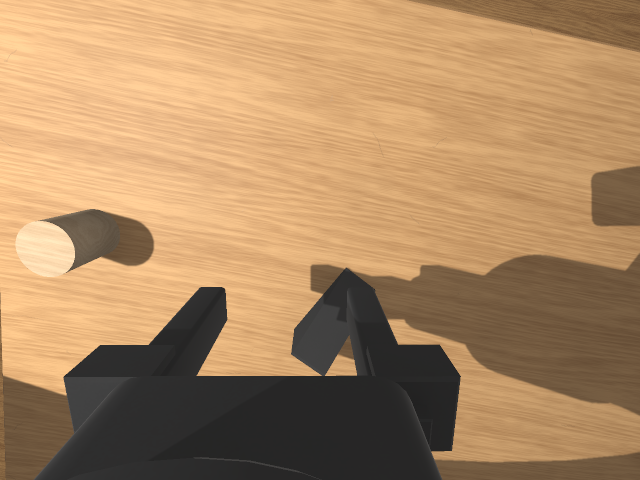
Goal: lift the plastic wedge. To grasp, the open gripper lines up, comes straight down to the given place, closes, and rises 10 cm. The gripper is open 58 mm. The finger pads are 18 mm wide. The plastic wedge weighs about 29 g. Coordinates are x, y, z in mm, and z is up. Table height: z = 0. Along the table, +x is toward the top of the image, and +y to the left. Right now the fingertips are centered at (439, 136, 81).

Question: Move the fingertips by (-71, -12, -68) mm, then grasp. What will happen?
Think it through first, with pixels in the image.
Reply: Open fingertips: (272, 355) and (352, 355)
Their height above the table: 13 mm
Way in: clear.
The fingers overlap it by 22 mm from their tips.
They meet a corner or a slope.
That's too steep for friction to hold.
Answer: It slips out as the fingers close.
